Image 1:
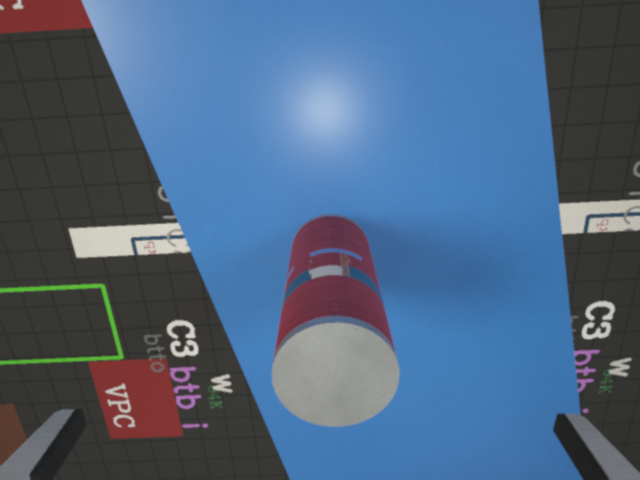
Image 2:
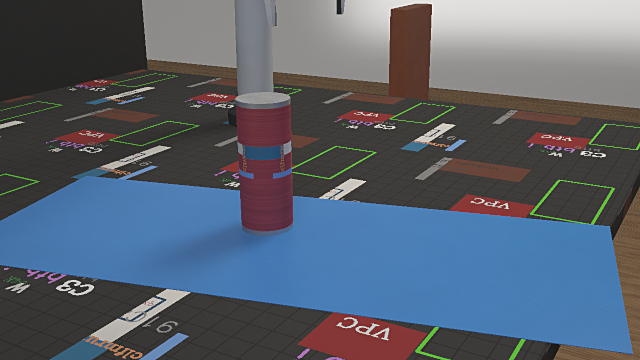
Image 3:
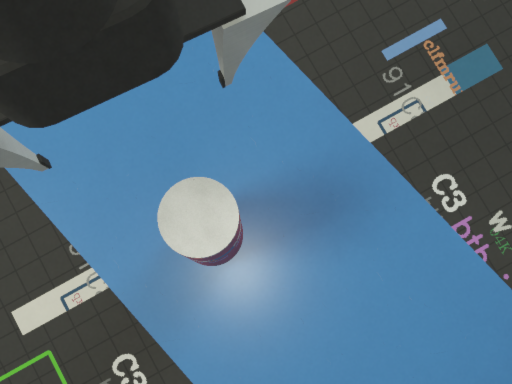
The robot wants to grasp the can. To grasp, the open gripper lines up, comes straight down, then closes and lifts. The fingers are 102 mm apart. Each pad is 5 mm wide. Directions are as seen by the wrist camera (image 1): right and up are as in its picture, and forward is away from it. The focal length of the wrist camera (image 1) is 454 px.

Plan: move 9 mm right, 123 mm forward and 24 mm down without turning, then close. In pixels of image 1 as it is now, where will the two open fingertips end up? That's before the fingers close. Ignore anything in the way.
(233, 368) and (442, 370)

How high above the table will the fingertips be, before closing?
106 mm

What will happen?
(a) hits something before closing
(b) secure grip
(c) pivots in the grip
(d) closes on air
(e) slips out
e

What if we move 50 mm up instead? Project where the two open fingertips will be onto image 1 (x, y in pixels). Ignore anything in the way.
(85, 188) and (554, 192)
